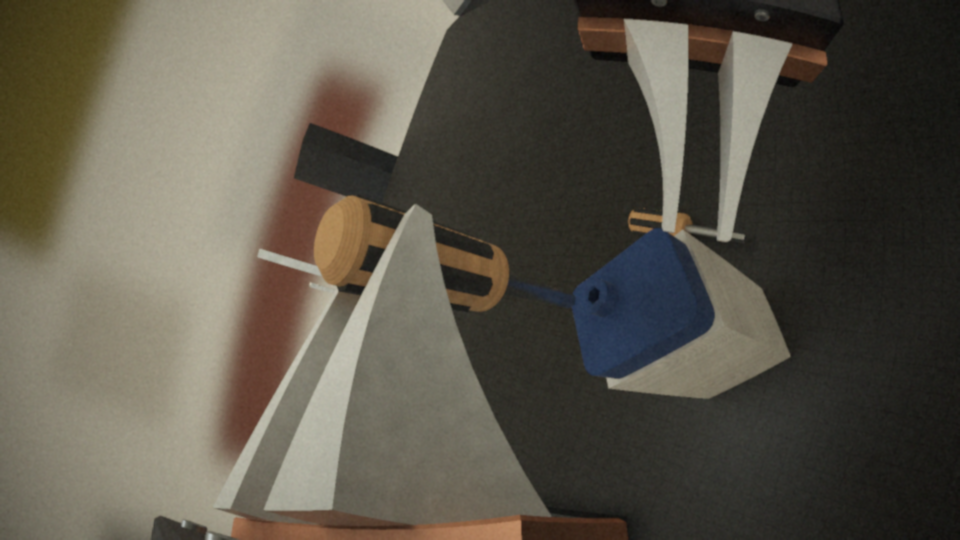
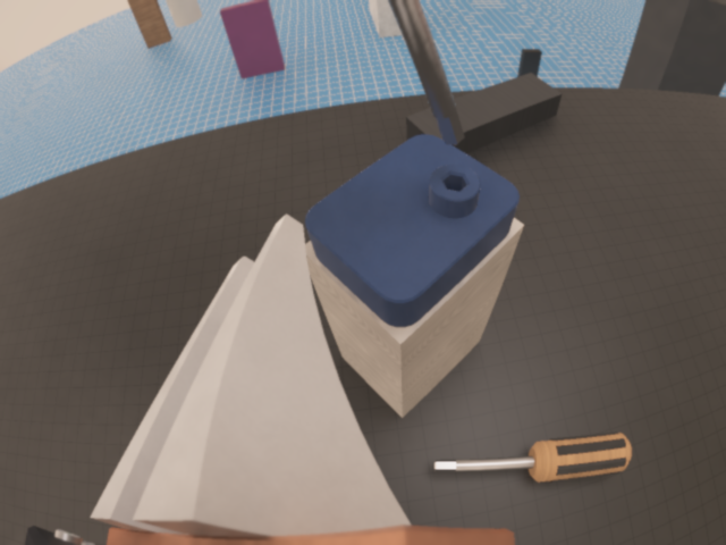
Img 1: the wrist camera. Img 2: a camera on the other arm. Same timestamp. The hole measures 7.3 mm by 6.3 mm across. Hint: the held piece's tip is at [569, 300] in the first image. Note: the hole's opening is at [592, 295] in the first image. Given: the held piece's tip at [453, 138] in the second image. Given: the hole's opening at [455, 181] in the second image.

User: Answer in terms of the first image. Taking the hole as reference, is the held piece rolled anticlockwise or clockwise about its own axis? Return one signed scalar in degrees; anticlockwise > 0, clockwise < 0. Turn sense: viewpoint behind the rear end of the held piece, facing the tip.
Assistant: 0
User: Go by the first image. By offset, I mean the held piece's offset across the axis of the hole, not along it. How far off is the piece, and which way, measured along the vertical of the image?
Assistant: 5.1 mm toward the bottom
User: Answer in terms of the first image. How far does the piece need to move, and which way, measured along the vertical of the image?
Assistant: 5.1 mm toward the top
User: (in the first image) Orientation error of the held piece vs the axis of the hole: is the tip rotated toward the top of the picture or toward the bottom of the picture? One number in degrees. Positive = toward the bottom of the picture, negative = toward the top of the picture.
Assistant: -1
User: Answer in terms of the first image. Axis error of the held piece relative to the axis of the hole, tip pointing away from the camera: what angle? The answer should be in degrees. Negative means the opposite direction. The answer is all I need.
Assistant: 17
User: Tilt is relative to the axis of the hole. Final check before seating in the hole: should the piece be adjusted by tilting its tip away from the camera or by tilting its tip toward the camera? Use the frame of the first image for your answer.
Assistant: It should be adjusted by tilting its tip 17° toward the camera.
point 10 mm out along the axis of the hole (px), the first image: [576, 289]
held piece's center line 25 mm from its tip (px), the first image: [534, 291]
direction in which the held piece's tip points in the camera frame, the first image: [0.68, 0.19, 0.71]
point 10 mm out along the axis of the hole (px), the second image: [457, 155]
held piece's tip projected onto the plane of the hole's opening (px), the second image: [451, 169]
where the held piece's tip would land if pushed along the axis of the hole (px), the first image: [589, 306]
